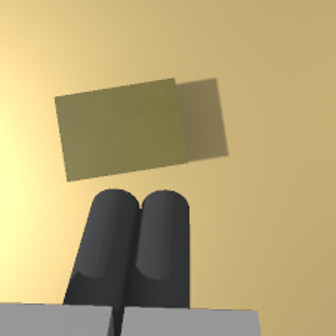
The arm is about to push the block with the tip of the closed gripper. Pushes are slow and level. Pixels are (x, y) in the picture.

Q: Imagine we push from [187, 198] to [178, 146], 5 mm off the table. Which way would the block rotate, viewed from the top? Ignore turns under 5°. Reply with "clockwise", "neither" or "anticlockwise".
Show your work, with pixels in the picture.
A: In the picture, it goes mostly up.
The center of mass is at [124, 131].
The push's line passes right of the center of mass.
Pushing up, right of the center of mass, turns it counterclockwise.
Answer: anticlockwise
